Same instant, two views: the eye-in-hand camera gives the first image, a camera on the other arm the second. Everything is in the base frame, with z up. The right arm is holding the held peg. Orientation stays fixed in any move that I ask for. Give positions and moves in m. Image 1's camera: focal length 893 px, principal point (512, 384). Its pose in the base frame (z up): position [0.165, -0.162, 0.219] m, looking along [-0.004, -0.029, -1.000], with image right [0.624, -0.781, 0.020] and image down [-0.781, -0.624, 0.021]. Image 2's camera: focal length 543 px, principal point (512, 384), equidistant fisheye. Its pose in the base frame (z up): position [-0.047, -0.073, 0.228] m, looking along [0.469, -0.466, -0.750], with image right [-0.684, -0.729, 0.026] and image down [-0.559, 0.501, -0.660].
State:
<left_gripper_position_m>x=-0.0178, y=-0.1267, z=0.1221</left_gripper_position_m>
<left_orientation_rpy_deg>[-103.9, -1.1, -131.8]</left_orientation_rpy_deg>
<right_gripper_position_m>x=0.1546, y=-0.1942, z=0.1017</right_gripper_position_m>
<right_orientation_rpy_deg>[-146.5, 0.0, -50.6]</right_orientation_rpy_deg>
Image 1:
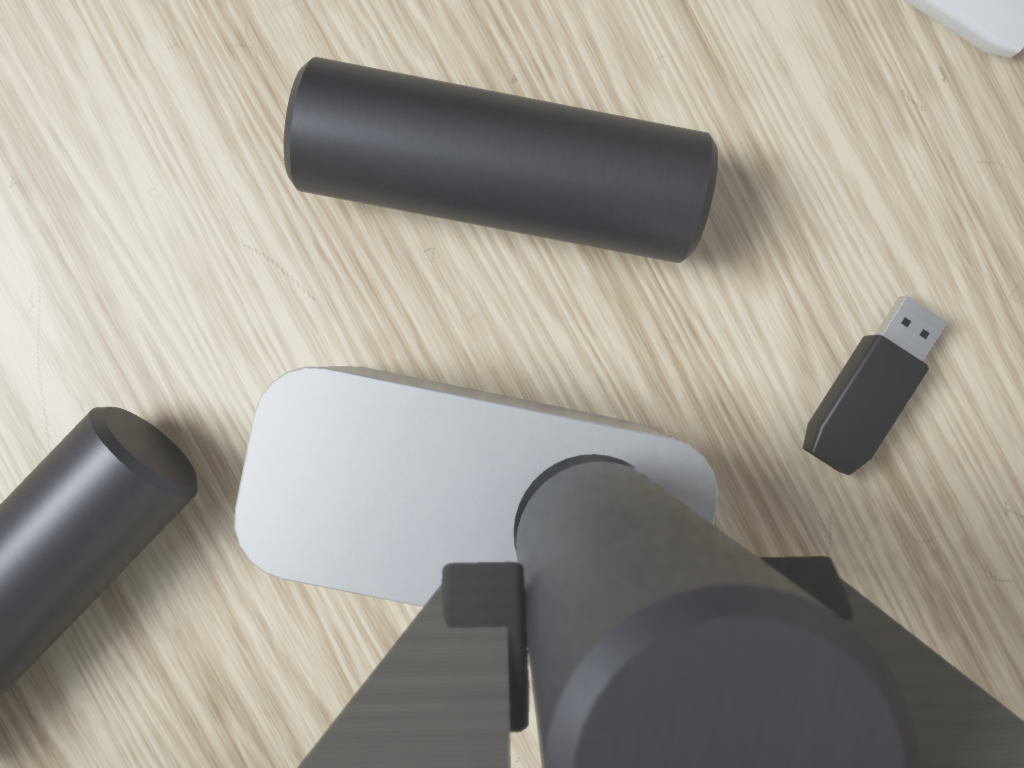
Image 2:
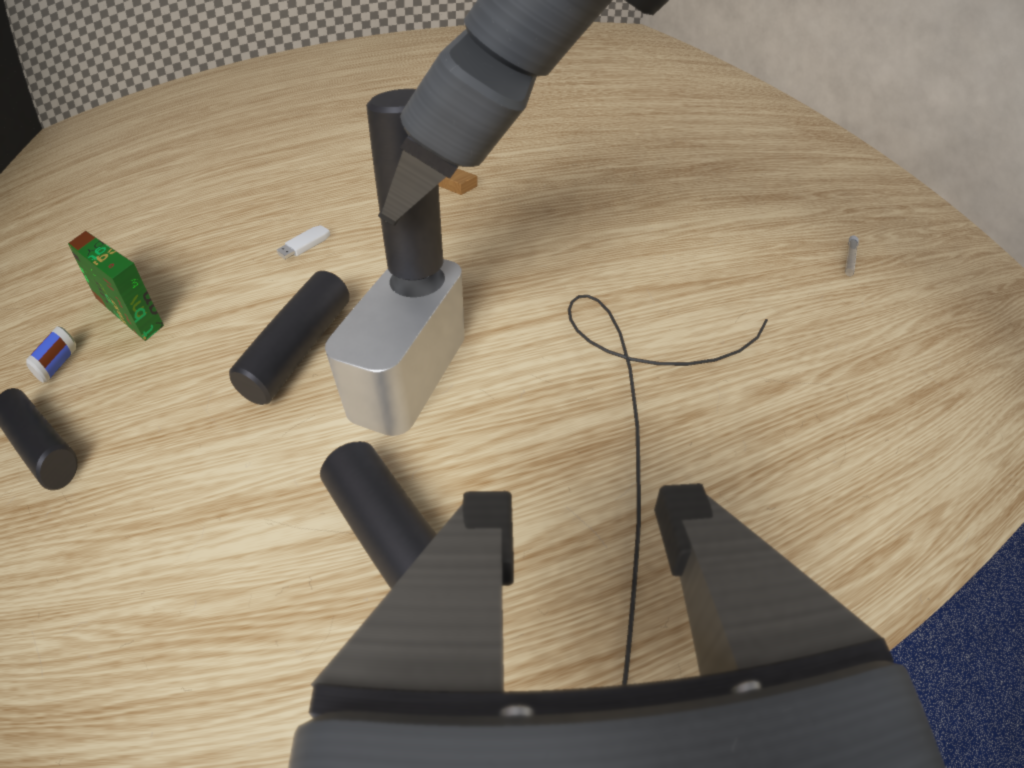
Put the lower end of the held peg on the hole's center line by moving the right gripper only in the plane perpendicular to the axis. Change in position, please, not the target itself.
x=0.0000, y=0.0000, z=0.0000

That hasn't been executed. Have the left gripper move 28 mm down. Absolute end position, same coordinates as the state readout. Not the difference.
x=-0.0178, y=-0.1267, z=0.0941
